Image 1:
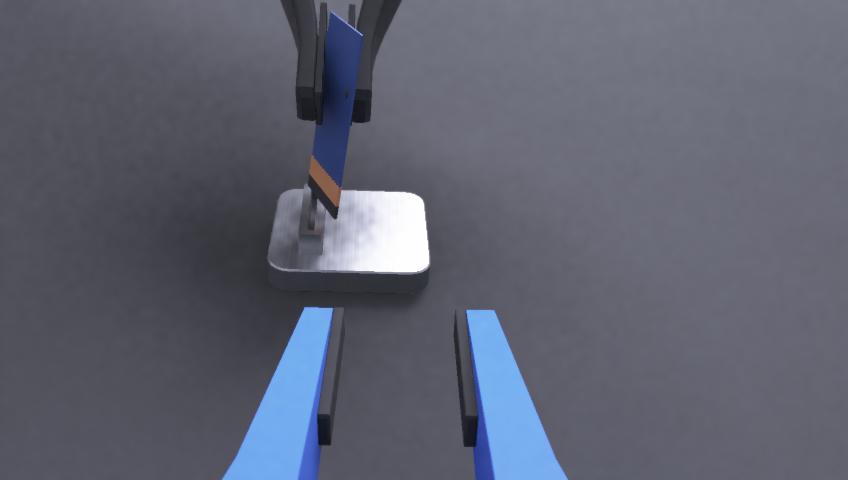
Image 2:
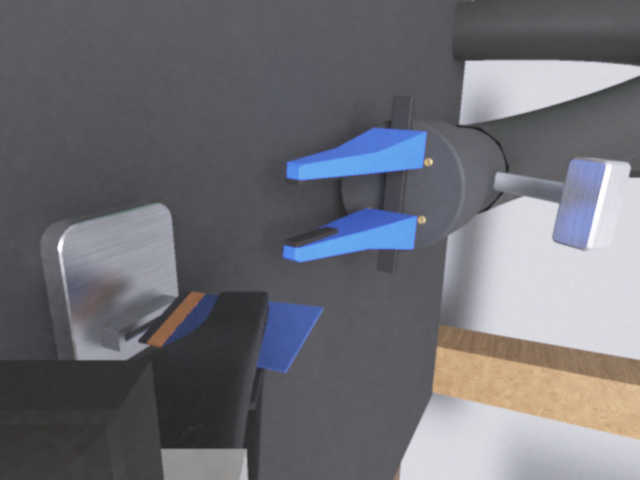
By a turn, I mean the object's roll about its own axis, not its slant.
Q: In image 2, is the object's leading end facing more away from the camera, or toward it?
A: away

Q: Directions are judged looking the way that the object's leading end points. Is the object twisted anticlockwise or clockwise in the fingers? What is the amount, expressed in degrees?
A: anticlockwise, 24°
